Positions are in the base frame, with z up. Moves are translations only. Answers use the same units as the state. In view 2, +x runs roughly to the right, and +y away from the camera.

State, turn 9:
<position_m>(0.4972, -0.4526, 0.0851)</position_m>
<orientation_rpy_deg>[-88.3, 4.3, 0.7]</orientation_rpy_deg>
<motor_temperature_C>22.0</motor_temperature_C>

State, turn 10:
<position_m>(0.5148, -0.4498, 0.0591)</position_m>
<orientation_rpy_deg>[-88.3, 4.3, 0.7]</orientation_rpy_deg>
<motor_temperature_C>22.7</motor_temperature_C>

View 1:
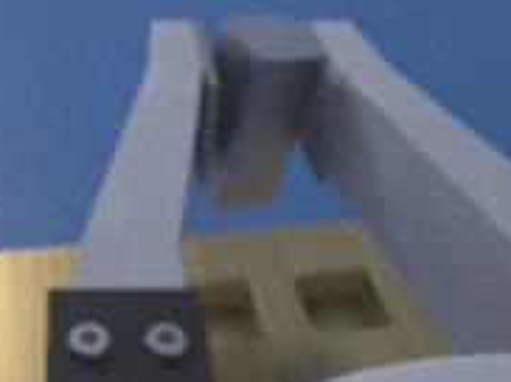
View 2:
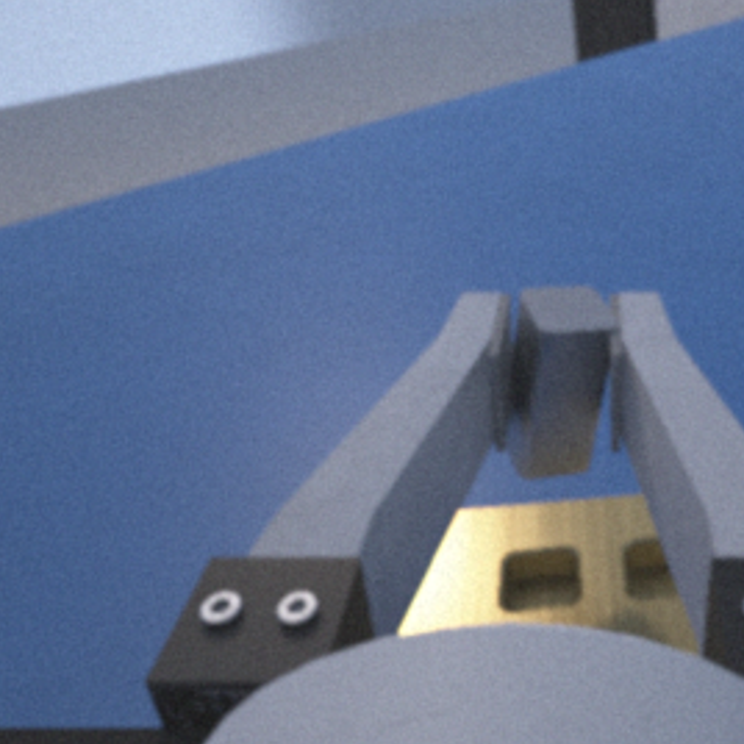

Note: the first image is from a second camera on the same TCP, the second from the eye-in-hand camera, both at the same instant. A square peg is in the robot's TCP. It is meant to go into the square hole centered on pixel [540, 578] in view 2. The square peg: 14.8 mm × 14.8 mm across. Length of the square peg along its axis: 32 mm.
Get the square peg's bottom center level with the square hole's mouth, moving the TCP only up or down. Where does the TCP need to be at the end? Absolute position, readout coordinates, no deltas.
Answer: (0.5148, -0.4498, 0.0348)
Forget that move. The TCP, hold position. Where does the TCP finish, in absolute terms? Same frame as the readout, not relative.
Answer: (0.5148, -0.4498, 0.0591)
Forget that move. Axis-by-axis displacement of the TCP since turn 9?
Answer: (0.0176, 0.0028, -0.0260)
